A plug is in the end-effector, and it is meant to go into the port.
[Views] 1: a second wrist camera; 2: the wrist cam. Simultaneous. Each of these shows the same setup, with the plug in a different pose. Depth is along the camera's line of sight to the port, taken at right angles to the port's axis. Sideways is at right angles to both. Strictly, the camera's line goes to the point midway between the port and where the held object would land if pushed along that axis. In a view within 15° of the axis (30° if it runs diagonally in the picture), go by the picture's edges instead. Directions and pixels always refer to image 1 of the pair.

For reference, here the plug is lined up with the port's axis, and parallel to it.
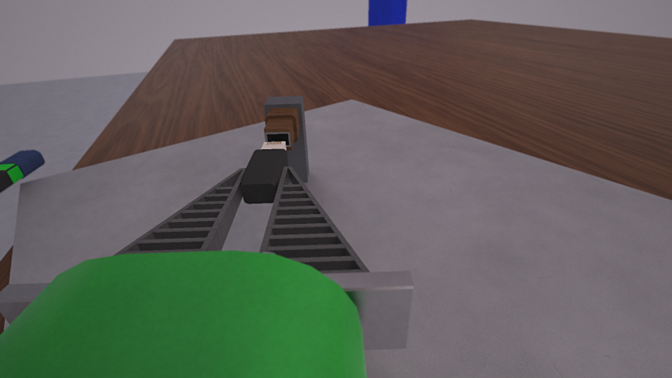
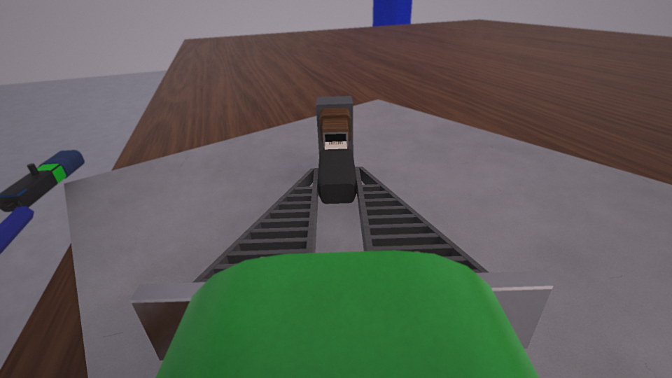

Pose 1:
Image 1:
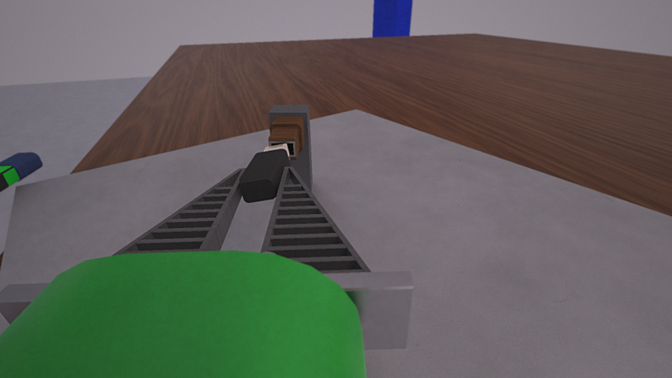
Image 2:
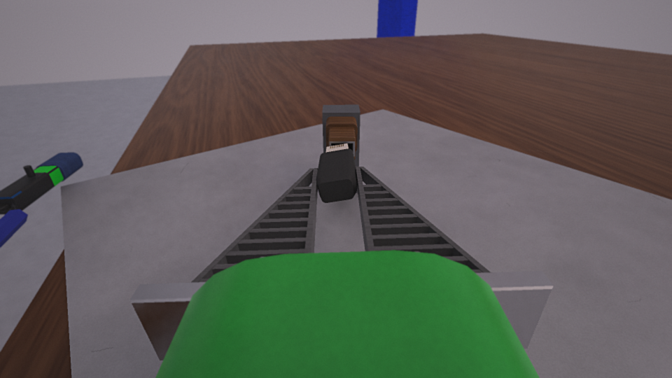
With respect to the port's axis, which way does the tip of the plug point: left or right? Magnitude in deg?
right, 2°

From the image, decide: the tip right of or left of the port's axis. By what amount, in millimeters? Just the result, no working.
left, 2 mm
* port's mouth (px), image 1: (282, 149)
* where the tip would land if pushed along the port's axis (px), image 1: (278, 148)

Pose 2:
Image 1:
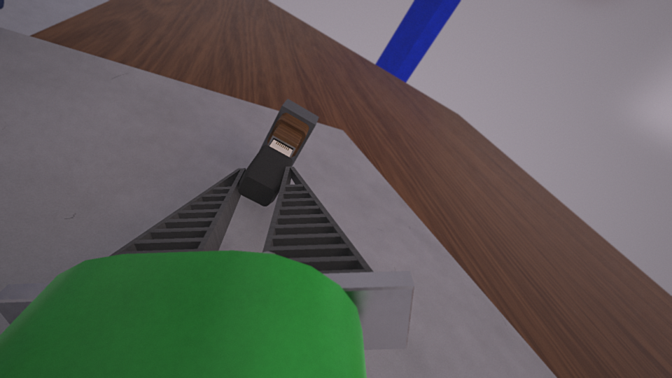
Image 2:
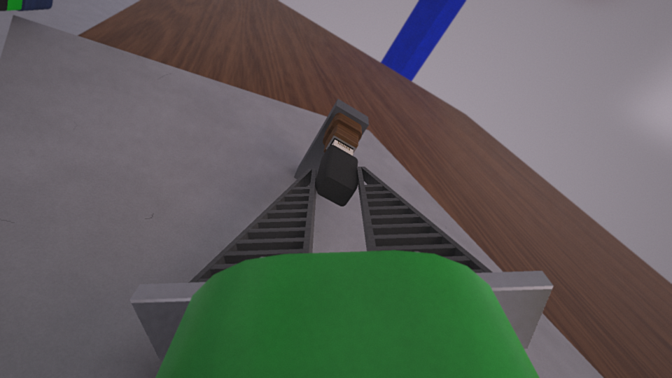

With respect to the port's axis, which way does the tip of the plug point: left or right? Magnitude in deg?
0°

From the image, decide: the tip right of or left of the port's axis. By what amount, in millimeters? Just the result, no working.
0 mm
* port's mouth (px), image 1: (280, 148)
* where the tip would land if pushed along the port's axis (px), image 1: (281, 148)

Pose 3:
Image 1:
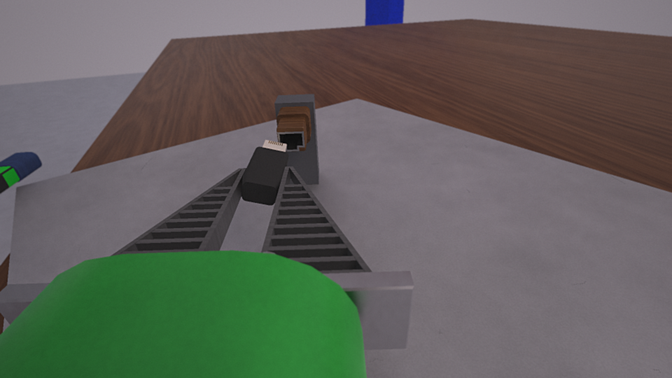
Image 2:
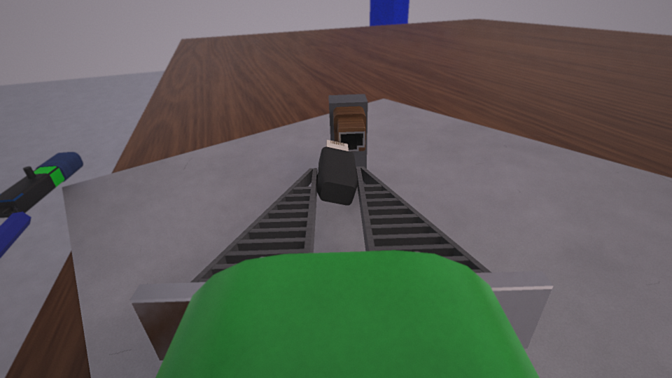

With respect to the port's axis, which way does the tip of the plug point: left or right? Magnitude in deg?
right, 1°

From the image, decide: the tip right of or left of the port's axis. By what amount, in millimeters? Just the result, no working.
left, 7 mm
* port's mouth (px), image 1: (291, 139)
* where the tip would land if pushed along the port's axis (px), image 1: (275, 146)

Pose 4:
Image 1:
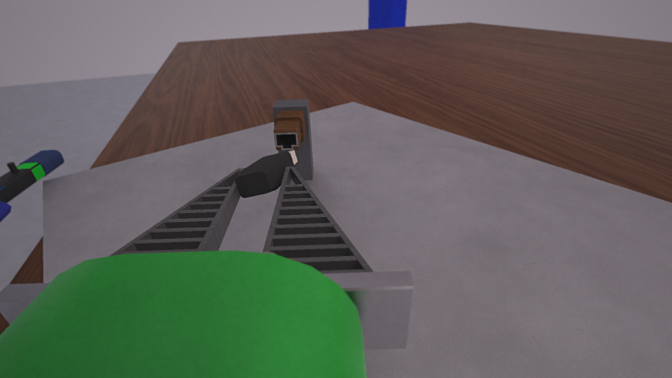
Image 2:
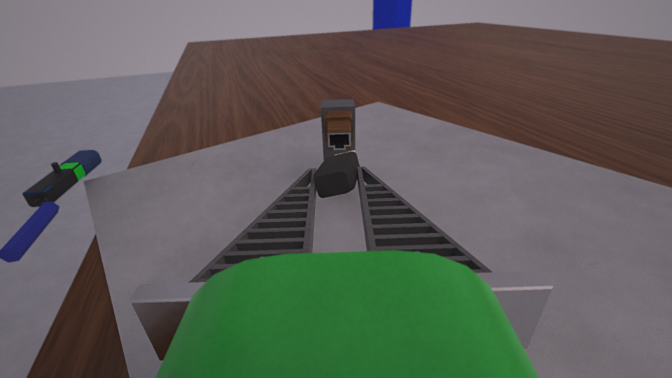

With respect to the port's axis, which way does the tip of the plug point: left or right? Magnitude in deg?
right, 13°

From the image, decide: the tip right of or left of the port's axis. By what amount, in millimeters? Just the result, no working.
right, 3 mm
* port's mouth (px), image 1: (286, 139)
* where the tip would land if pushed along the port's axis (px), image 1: (291, 139)

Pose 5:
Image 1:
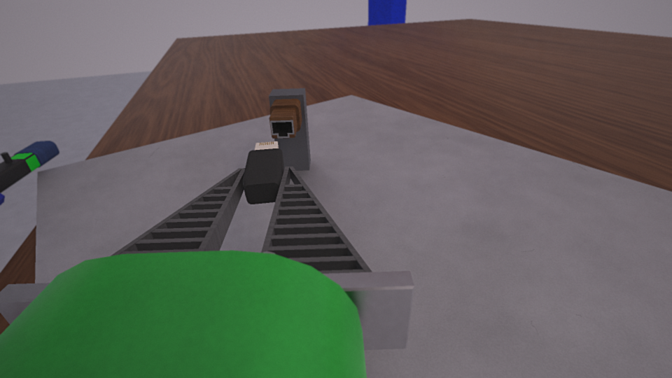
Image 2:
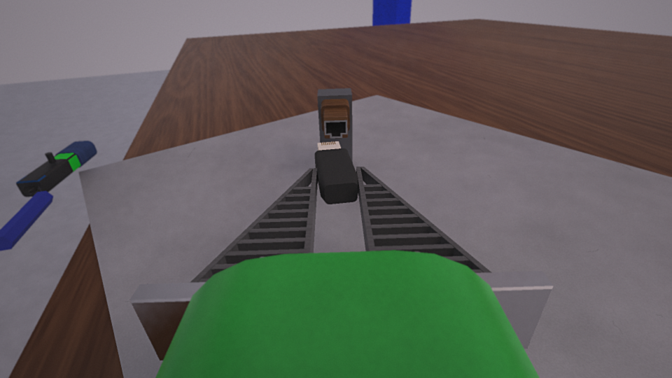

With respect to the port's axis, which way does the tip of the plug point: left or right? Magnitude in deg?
left, 6°

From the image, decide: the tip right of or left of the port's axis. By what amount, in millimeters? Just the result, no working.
left, 4 mm
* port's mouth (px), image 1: (282, 127)
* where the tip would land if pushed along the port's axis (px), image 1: (275, 129)
